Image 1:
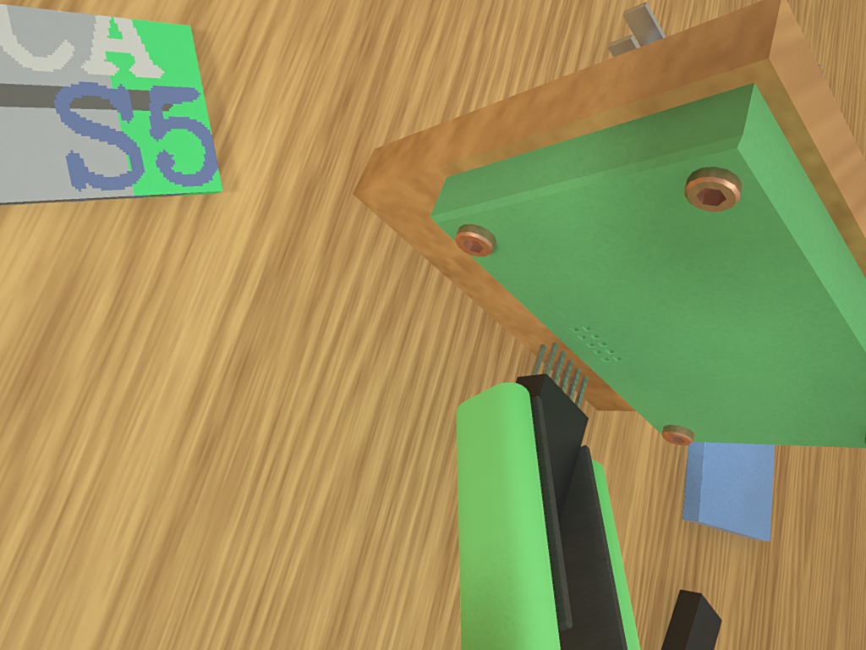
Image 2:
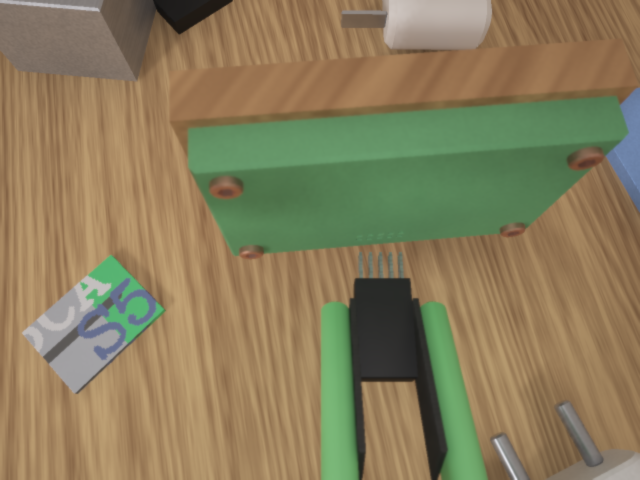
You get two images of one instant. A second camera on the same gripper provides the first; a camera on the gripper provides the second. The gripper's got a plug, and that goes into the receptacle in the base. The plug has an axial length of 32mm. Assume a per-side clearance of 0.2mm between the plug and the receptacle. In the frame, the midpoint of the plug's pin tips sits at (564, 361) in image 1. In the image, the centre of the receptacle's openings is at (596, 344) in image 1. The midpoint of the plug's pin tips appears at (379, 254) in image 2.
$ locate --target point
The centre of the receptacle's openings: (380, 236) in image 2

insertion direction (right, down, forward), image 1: [0.33, -0.85, 0.41]
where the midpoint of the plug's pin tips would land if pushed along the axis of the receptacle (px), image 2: (378, 244)
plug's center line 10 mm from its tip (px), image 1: (549, 409)
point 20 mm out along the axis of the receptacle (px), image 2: (391, 315)
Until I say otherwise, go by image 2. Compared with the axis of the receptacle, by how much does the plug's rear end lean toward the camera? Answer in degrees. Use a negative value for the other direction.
+4.7
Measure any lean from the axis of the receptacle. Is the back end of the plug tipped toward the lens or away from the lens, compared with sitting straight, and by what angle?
Toward the lens, 4.7°
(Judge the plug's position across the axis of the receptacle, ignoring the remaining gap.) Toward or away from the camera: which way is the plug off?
Away from the camera
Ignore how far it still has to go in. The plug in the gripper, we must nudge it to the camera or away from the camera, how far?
To the camera, 6.1 mm.
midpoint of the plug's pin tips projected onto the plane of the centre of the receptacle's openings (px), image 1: (568, 347)
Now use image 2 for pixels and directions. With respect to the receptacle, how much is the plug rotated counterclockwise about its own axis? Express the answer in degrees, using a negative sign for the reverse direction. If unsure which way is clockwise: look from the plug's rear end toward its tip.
+0.1
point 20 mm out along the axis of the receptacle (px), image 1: (566, 451)
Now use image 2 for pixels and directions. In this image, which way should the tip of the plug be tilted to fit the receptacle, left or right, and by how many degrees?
Left, 4.6 degrees
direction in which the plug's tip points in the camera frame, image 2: [0.00, -0.92, 0.40]
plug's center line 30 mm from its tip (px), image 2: (385, 373)
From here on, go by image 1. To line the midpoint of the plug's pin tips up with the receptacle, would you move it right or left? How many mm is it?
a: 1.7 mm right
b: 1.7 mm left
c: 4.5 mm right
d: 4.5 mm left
c
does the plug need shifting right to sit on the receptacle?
yes
